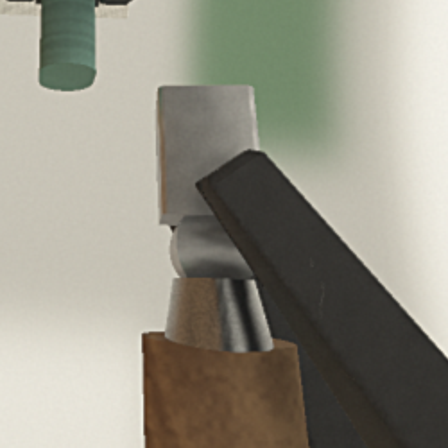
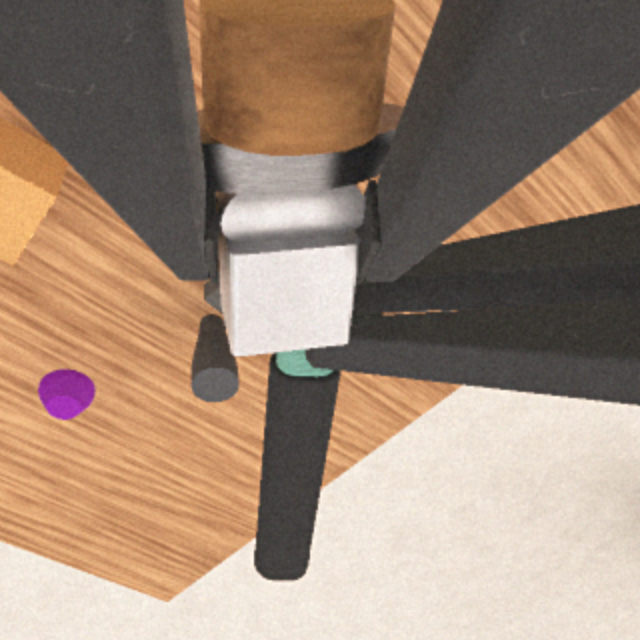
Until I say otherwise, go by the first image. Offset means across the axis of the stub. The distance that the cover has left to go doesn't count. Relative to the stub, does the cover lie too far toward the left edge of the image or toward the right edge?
It lies too far toward the right edge.

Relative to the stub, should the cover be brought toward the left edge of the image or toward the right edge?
It should be brought toward the left edge.

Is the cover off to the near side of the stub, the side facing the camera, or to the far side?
far

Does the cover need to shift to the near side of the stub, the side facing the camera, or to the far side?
near

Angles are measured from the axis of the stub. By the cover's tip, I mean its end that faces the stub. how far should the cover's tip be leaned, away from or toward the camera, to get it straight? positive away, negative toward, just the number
+1.7°
